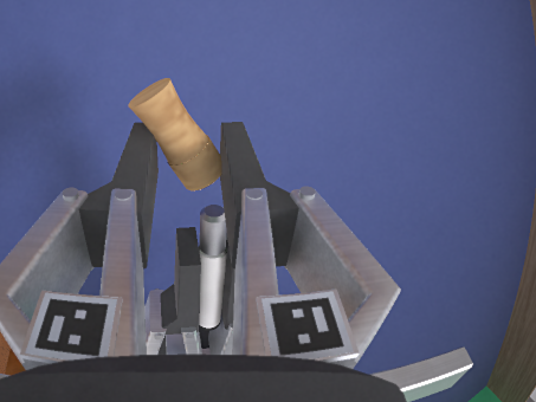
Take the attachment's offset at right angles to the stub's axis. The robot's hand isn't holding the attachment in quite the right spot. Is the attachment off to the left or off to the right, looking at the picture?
It's off to the left.
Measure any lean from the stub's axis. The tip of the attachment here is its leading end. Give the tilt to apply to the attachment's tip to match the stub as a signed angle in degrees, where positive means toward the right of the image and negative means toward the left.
-31.0°
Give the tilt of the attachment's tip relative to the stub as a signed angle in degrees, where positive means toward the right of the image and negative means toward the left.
+31.0°
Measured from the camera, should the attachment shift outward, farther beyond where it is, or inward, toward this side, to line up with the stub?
Inward
